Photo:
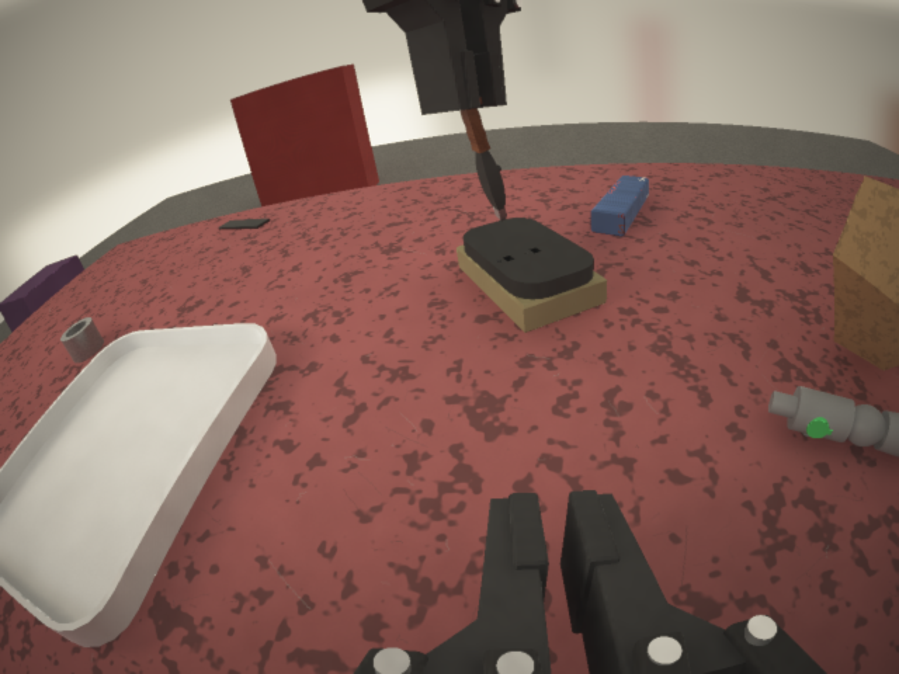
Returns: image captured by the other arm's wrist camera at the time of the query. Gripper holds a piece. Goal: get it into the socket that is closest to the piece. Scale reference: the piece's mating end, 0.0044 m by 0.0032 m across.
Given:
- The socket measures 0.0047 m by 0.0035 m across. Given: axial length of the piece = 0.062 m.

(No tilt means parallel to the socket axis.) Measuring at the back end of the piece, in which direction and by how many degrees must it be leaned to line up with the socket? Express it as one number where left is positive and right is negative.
-9°
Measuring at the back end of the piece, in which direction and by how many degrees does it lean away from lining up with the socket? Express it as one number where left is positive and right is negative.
+9°
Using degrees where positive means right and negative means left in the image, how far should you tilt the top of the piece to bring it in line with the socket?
9°
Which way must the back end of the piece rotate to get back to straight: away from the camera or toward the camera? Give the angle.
Away from the camera, 8°
